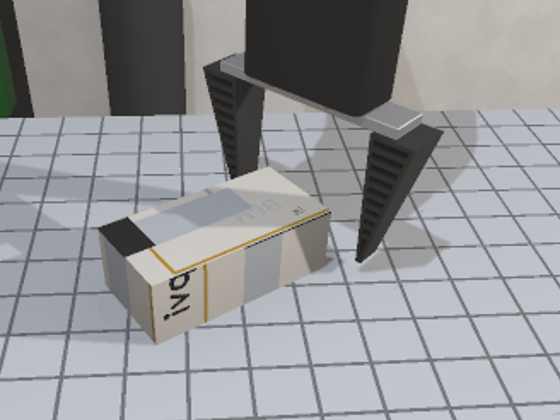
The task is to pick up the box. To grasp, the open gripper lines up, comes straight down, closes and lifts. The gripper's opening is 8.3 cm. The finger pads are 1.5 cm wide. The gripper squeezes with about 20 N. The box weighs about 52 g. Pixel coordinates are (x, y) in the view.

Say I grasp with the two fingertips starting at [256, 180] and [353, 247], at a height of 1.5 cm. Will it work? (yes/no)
no
